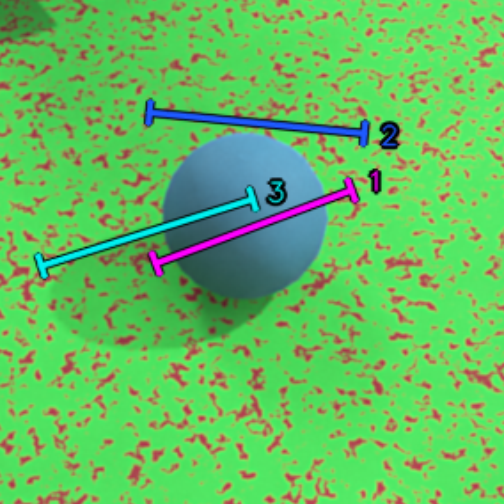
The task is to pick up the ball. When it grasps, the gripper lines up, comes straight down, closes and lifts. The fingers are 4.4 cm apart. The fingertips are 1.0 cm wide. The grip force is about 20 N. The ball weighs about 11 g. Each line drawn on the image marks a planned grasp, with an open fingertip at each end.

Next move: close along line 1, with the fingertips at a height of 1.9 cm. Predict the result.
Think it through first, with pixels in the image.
Open fingertips: (155, 263) and (351, 190)
Way in: clear.
The fingers overlap it by 1.4 cm from their tips.
Width at the pads: 3.2 cm
Once gripped, the pads press on it about 15° from head-on.
Weight: about 11 g
Center of mass: (244, 216), 0.5 cm horizontally from the middle of where it's gripped
The pads can hold that.
Answer: It's held firmly, and lifts cleanly.
